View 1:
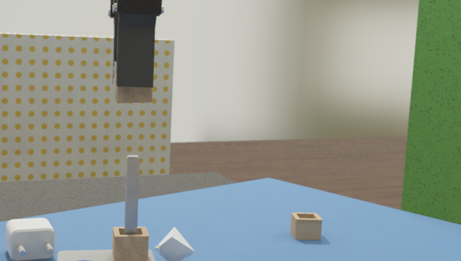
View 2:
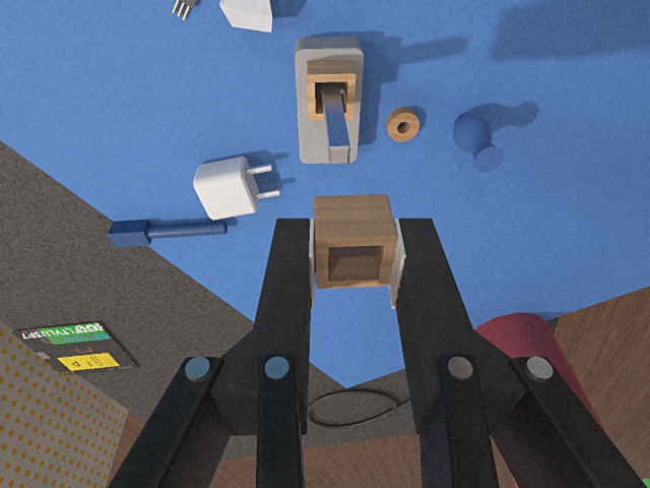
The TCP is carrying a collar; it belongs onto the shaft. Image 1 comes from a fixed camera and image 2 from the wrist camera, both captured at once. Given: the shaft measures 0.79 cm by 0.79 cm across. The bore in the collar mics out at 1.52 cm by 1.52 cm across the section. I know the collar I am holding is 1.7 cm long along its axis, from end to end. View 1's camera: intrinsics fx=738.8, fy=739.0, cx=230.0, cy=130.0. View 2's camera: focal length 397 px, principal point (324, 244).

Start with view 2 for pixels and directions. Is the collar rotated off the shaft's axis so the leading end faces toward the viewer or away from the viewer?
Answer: Toward

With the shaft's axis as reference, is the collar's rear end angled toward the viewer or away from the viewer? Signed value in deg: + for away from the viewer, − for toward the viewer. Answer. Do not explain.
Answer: 3.0

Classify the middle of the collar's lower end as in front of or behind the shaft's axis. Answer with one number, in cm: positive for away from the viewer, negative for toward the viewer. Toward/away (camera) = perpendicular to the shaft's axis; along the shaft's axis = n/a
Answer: 0.08

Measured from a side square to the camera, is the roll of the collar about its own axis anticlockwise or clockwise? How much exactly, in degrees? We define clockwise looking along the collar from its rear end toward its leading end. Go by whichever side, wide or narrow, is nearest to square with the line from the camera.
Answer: 8.2 degrees clockwise
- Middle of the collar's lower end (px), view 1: (133, 100)
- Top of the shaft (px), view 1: (133, 155)
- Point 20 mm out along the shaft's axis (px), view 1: (134, 125)
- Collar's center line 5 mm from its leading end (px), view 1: (133, 93)
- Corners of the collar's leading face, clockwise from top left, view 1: (115, 99), (149, 98), (152, 102), (117, 103)
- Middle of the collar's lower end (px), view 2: (348, 221)
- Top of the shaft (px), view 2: (339, 156)
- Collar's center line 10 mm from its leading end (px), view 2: (352, 244)
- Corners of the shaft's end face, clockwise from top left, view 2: (332, 150), (347, 149), (347, 163), (332, 163)
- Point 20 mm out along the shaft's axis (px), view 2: (344, 188)
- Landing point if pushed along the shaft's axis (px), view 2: (339, 158)
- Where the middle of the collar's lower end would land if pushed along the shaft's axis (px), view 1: (131, 155)

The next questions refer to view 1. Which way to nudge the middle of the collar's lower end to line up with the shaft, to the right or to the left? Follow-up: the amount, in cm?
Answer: 0.08 cm right
